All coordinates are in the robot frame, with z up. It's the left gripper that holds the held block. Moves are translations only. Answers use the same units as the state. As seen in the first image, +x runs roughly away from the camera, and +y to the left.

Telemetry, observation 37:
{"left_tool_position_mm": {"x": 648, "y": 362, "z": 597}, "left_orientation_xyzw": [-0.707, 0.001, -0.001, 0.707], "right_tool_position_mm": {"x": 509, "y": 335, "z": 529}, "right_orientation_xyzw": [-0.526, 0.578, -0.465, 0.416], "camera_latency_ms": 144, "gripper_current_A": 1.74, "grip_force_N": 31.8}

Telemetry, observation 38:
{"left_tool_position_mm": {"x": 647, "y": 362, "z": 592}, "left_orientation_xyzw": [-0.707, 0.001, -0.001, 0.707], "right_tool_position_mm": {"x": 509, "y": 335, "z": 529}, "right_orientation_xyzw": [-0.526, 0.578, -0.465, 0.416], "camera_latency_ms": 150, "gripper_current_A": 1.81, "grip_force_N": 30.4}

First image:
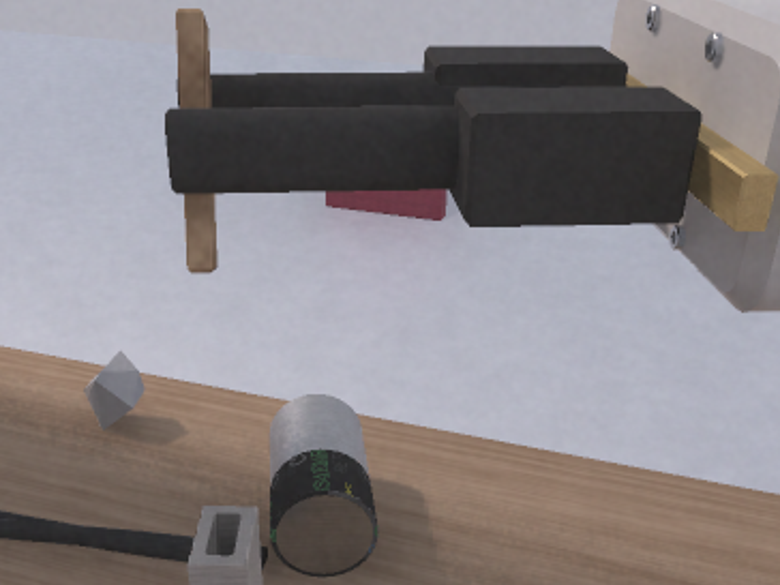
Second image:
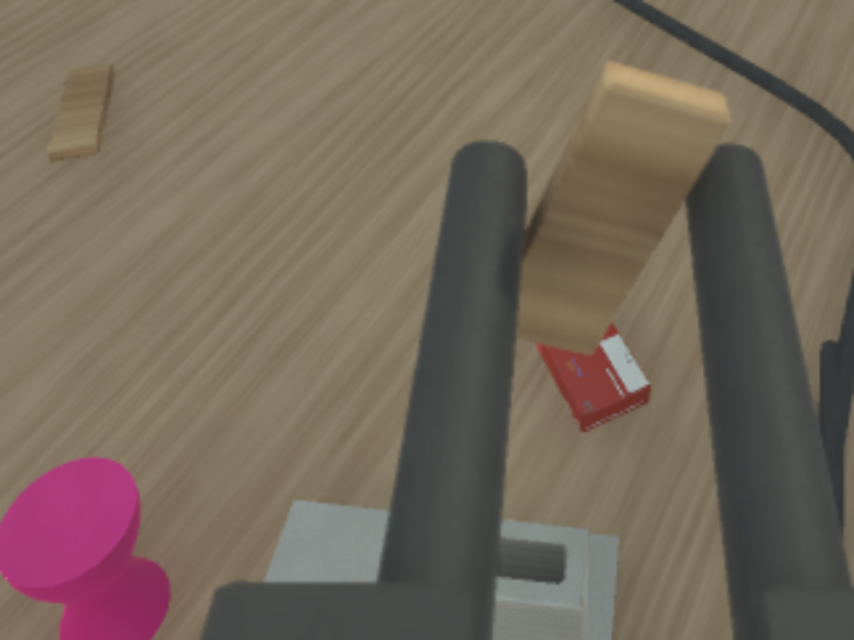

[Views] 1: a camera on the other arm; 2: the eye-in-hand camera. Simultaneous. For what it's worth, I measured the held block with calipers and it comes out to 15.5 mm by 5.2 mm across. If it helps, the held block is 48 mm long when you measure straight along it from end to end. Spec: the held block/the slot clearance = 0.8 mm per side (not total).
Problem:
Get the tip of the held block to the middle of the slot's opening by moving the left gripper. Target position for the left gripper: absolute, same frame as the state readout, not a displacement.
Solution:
{"x": 642, "y": 362, "z": 528}
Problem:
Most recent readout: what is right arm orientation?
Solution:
[-0.526, 0.578, -0.465, 0.416]
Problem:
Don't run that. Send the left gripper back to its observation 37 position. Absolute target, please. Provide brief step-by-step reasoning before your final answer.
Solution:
Now at {"x": 647, "y": 362, "z": 592}
Move by {"x": 1, "y": 0, "z": 5}
x: 647 + 1 = 648
y: 362 + 0 = 362
z: 592 + 5 = 597
Final answer: {"x": 648, "y": 362, "z": 597}
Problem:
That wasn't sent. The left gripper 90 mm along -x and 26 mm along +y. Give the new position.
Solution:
{"x": 557, "y": 388, "z": 592}
